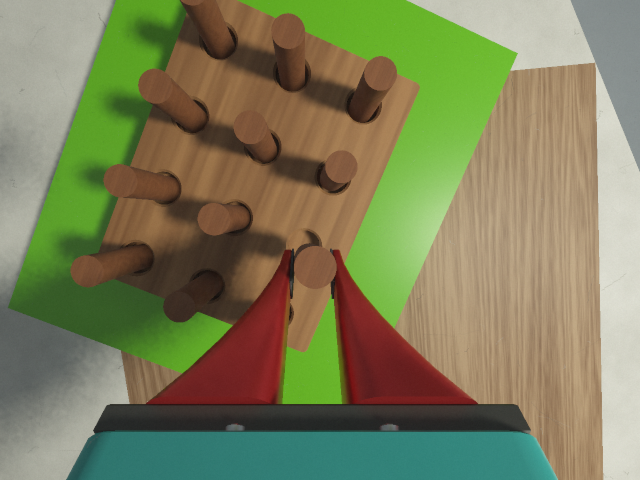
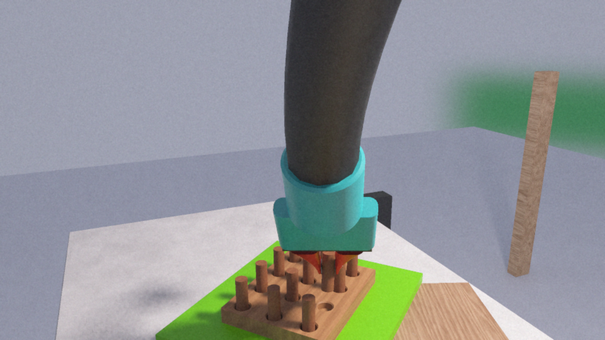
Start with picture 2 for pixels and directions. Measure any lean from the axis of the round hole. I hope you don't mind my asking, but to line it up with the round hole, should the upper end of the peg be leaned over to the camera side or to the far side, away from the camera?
Camera side
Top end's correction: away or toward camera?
toward
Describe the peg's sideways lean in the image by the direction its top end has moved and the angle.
Right, 2°
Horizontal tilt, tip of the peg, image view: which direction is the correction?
Right
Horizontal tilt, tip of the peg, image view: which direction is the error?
Left
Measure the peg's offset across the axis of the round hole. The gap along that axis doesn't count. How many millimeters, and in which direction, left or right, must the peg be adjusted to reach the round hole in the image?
2.5 mm, left
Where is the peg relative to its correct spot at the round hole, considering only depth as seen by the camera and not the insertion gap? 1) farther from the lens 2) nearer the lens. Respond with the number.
2
